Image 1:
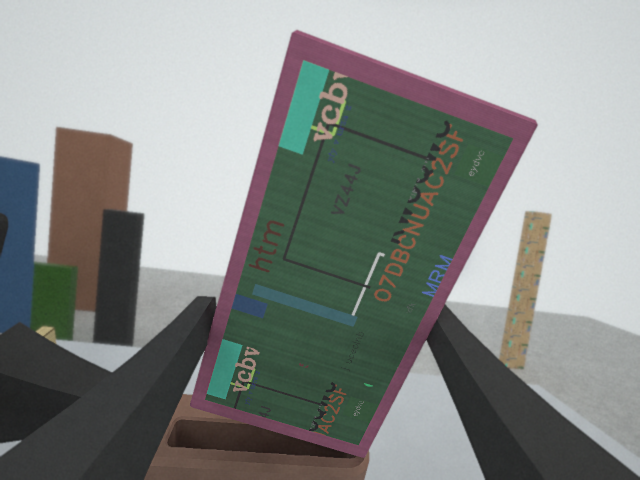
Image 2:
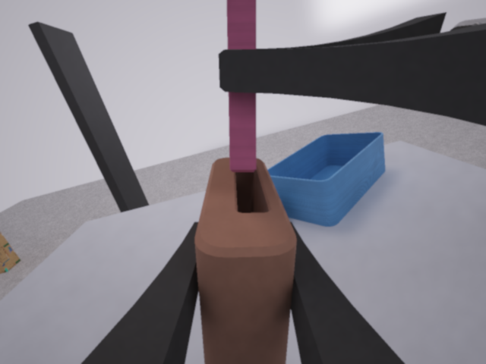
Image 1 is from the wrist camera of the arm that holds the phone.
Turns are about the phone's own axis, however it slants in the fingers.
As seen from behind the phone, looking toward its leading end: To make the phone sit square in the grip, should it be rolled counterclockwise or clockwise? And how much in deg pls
2° counterclockwise
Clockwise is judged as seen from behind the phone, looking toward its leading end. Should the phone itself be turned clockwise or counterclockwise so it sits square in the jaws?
Counterclockwise
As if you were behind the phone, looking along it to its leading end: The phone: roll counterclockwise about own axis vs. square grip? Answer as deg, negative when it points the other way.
-2
